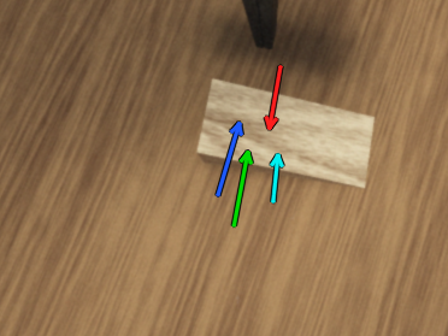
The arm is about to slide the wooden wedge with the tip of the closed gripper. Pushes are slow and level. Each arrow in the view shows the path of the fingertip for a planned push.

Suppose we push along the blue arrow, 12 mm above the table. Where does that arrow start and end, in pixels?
From (218, 194) to (239, 123)

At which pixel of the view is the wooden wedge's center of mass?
(267, 133)

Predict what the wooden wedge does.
It slides, and turns clockwise by about 25° (seen from above).
